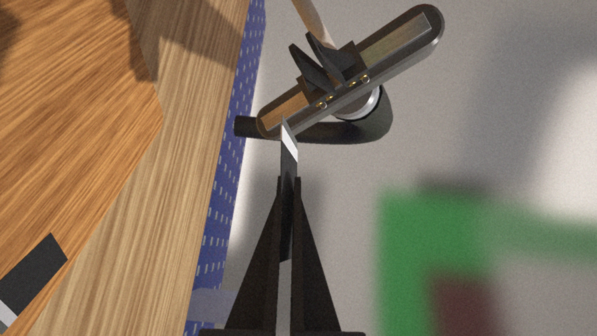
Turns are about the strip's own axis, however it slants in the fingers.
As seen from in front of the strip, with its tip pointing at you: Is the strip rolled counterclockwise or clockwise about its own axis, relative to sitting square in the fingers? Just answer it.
Clockwise
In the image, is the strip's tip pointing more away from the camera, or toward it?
Away
